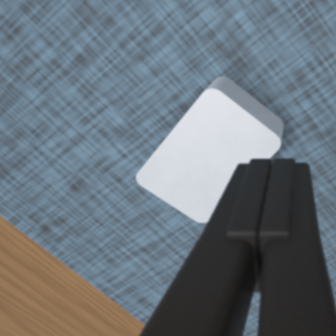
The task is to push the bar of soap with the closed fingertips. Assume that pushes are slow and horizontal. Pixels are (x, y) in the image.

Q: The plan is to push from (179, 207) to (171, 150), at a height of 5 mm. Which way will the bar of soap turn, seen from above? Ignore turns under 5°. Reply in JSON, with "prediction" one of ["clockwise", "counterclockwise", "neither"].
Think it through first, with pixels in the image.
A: In the image, it goes mostly up.
The center of mass is at (212, 151). Projected to the push's height, it's at (215, 146).
The push's line passes left of the center of mass.
Pushing up, left of the center of mass, turns it clockwise.
Answer: {"prediction": "clockwise"}
